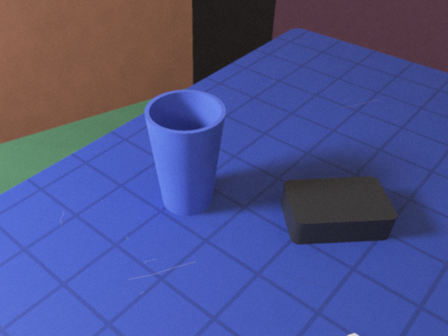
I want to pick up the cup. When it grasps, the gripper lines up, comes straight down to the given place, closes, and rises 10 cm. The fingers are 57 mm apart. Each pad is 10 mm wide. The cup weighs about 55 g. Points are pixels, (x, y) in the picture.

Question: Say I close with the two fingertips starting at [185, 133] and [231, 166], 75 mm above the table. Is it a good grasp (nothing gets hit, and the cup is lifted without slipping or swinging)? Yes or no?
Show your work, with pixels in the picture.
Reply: Way in: clear.
The fingers overlap it by 22 mm from their tips.
Width at the pads: 5 mm
Once gripped, the pads press on it head-on.
Weight: about 55 g
Center of mass: [186, 159], 30 mm horizontally from the middle of where it's gripped
The pads can hold that.
Answer: Yes
